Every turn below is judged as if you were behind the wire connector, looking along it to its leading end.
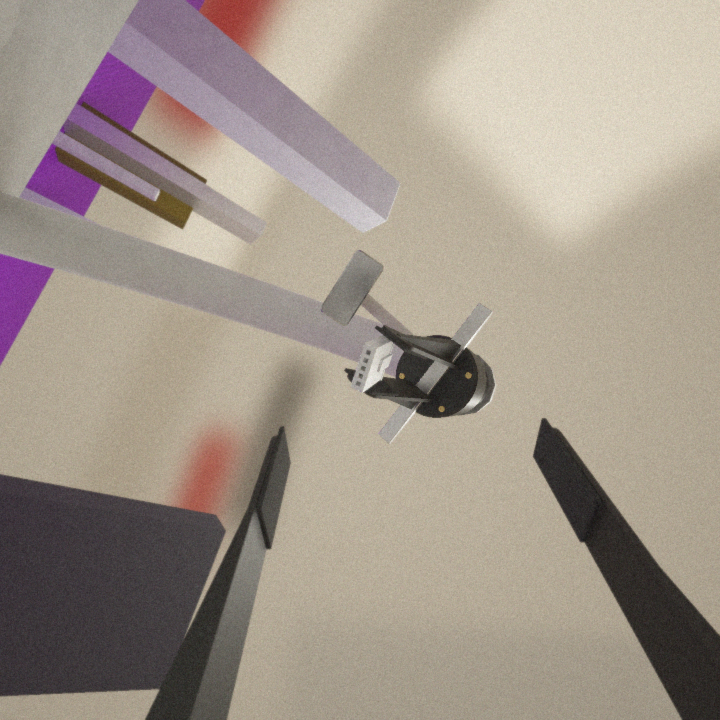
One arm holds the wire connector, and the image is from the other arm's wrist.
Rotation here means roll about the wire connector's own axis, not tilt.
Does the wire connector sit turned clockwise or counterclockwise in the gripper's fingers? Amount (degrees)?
clockwise, 15.4°
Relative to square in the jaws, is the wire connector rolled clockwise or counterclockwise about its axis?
clockwise
